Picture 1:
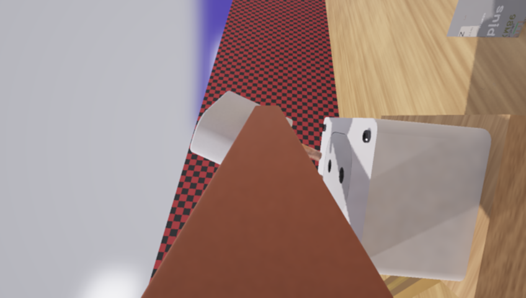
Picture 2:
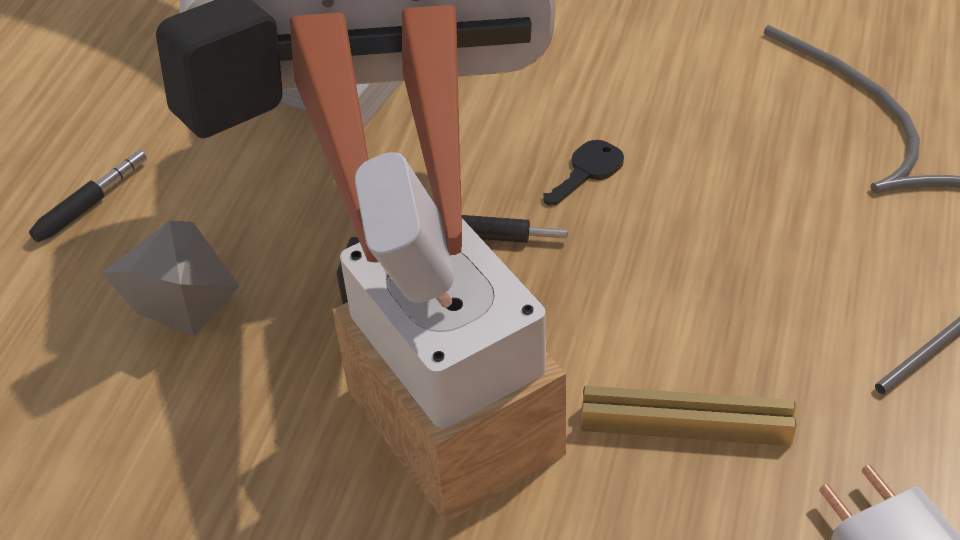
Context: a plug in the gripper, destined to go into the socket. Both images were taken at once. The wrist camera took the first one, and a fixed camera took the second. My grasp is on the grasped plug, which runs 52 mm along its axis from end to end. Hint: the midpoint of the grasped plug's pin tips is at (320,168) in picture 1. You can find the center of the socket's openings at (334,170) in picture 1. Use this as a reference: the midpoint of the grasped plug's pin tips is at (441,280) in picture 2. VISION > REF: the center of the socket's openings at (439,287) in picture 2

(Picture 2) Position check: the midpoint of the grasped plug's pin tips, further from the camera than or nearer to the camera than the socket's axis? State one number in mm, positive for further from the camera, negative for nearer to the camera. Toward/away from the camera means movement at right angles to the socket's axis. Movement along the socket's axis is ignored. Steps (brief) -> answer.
Picture 2: leading end at (441,280), socket at (439,287)
Picture 1: leading end at (320,168), socket at (334,170)
Let g be the gap along the axis, d the offset away from picture 2's camera, and s the offset to the right in picture 2
s ≈ 0.9 mm
In picture 2 it looks 2.4 mm out along the axis: 0.67 g + 0.74 d = 2.4
In picture 1 it looks 5.9 mm out along the axis: 0.96 g - 0.21 d + 0.17 s = 5.9
Solving: g = 5.6 mm, d = -1.8 mm
Answer: -1.8
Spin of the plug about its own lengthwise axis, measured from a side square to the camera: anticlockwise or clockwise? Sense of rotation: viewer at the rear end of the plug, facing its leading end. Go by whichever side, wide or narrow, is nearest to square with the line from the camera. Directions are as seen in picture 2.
clockwise
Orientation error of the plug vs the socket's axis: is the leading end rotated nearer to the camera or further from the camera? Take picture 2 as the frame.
further
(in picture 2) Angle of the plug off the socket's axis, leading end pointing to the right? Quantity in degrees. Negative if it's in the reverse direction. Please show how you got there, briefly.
Leading end at (441,280)
50 mm back along its center line: (388,204)
If it were straight, that would be at (431,176)
The difference has a component of 45.7 px to the left
At about 3.11 px/mm, that's 45.7 / 3.11 = 14.7 mm
Its rear end leans asin(14.7 / 50) = 17° that way, so its leading end points to the right
Answer: 17
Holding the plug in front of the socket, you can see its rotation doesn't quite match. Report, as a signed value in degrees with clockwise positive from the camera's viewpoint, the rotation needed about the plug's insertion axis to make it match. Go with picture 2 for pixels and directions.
-23 degrees
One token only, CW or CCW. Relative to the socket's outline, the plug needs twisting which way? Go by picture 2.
CCW
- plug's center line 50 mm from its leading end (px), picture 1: (215,119)
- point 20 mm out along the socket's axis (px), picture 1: (288,166)
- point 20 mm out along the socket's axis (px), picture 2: (435,248)
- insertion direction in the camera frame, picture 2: [0.04, 0.68, 0.73]
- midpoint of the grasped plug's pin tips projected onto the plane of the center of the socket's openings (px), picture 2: (442,291)
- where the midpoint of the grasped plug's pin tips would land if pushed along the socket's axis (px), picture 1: (333,169)
